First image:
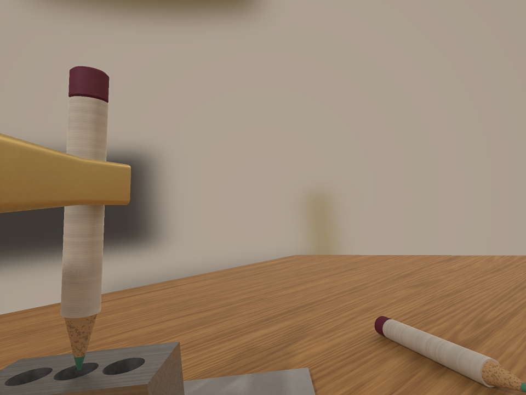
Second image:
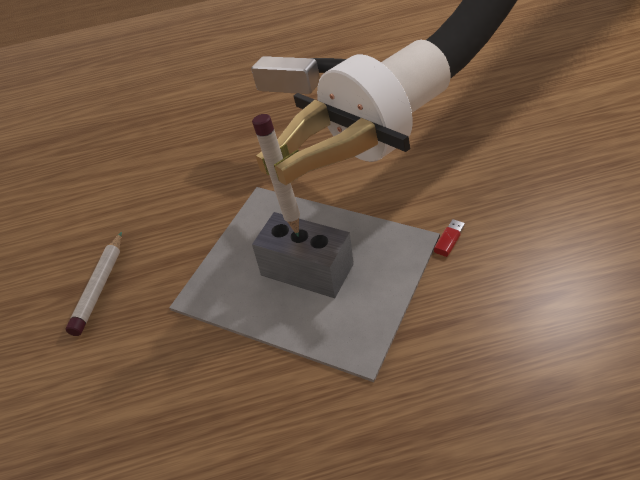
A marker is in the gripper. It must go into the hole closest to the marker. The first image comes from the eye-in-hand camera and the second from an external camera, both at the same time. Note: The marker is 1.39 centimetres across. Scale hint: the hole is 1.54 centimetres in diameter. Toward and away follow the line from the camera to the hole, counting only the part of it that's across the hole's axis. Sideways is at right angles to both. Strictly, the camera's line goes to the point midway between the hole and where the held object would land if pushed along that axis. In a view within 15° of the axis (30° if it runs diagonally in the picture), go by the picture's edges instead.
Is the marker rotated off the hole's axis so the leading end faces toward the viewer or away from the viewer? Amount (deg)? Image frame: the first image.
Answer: Away, 8°
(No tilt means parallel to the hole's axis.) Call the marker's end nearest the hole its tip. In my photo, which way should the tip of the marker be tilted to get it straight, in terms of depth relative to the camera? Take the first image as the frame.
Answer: Toward the camera
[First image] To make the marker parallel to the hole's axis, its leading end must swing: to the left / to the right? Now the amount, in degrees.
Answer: Right, 5°
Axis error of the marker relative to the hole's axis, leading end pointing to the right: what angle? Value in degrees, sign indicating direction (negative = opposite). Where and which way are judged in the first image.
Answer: -5
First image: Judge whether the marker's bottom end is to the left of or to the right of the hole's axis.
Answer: Right
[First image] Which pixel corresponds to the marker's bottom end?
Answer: (79, 369)
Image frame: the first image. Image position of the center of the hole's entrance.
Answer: (76, 371)
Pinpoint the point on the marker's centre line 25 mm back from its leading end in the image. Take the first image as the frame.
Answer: (81, 305)
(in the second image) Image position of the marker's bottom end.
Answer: (298, 236)
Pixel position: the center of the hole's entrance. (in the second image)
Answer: (299, 236)
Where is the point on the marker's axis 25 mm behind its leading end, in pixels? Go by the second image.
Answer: (291, 213)
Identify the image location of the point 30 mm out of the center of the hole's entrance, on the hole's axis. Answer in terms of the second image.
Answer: (294, 211)
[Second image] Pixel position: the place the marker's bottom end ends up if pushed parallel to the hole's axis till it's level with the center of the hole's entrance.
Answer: (298, 236)
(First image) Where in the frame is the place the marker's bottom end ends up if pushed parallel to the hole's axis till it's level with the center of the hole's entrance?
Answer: (79, 370)
